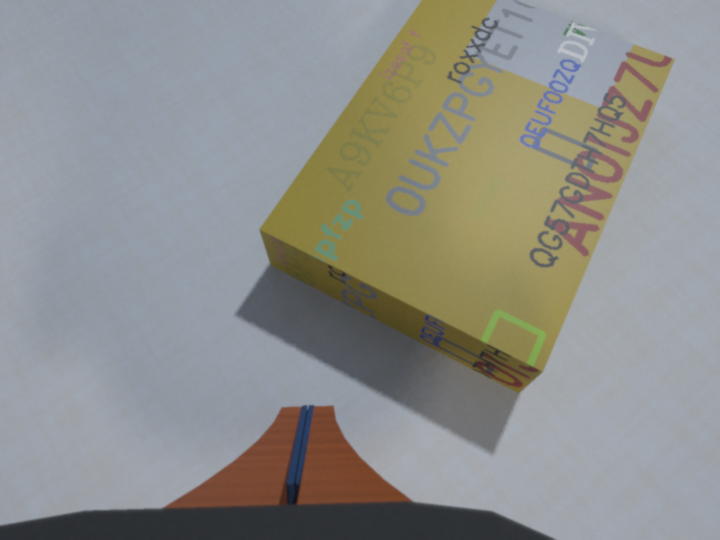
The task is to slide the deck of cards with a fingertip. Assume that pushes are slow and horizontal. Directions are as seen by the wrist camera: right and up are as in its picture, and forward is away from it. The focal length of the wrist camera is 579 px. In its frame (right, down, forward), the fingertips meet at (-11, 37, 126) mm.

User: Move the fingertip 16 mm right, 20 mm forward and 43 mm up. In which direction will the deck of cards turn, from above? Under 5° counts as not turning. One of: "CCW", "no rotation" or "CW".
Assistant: CW

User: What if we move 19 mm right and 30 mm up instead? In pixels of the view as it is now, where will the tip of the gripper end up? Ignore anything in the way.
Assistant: (398, 303)
